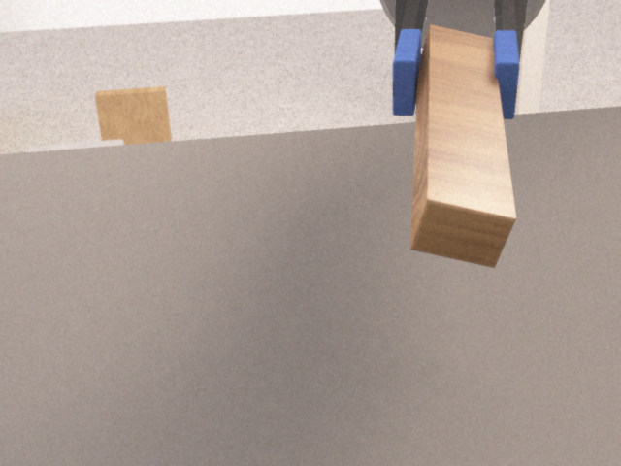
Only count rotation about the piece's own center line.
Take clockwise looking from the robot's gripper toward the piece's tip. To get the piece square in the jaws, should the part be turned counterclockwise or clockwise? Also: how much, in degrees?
clockwise, 14°

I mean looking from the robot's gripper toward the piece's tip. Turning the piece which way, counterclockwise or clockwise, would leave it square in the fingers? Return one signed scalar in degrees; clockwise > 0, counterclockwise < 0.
14

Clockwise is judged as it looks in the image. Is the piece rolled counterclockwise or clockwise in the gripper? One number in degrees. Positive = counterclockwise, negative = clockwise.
-14
